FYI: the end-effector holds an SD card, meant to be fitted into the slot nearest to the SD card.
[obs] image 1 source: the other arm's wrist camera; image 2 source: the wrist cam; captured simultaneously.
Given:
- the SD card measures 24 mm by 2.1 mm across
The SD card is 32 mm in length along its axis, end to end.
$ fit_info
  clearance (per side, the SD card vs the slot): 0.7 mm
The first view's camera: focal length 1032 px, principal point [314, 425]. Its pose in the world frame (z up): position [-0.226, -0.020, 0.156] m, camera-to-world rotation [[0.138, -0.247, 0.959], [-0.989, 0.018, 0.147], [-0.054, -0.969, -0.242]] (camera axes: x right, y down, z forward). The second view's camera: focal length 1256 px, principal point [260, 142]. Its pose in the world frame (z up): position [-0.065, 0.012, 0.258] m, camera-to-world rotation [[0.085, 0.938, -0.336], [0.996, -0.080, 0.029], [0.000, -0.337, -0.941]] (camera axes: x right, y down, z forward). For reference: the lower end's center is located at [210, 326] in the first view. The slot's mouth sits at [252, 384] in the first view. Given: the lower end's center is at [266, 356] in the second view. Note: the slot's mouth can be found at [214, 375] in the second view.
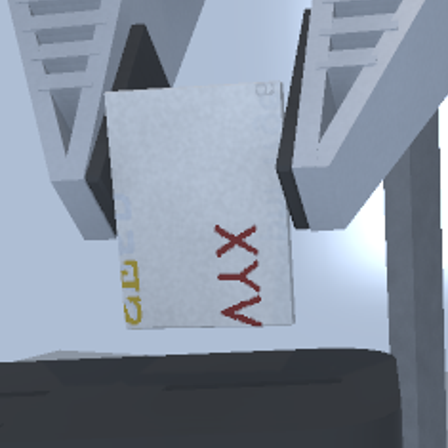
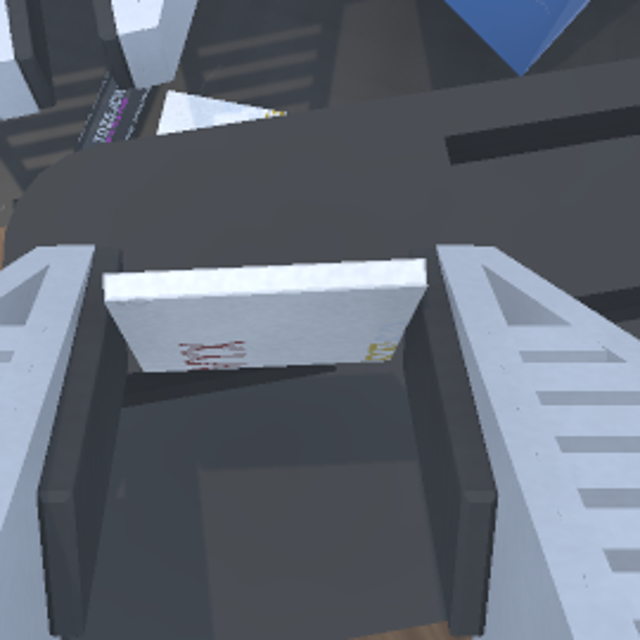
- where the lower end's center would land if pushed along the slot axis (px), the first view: [214, 385]
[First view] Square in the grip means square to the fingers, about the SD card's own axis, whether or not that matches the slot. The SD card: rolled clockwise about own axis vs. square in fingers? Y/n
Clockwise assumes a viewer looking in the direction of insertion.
no
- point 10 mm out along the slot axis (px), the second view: [210, 358]
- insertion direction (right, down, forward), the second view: [0.00, 0.34, 0.94]
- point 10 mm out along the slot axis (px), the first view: [247, 314]
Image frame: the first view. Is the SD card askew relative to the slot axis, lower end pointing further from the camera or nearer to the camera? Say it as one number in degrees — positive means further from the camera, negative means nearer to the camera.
0
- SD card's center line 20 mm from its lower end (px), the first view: [199, 179]
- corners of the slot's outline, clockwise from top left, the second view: [91, 379], [330, 338], [336, 371], [95, 412]
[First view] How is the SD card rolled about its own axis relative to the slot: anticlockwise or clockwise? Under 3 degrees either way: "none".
clockwise
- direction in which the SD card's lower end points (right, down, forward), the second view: [0.01, 0.34, 0.94]
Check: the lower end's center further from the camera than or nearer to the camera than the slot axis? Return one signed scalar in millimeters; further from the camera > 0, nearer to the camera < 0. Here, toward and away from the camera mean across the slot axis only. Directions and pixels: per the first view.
1.2
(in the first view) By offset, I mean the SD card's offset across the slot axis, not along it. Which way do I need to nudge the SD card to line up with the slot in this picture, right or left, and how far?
Right, 5.3 mm
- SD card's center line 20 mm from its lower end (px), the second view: [265, 313]
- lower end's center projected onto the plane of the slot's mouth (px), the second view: [266, 370]
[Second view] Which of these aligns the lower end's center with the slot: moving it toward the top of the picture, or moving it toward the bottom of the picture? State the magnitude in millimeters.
0.5 mm down
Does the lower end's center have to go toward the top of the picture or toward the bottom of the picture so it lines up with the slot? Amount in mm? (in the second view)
0.5 mm down
